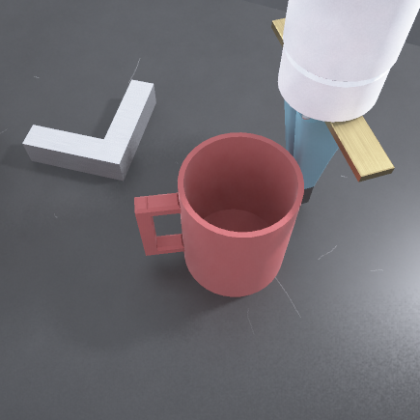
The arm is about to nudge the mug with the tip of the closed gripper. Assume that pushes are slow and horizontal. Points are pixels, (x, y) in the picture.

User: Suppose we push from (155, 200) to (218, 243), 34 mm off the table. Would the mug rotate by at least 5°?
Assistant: Yes.
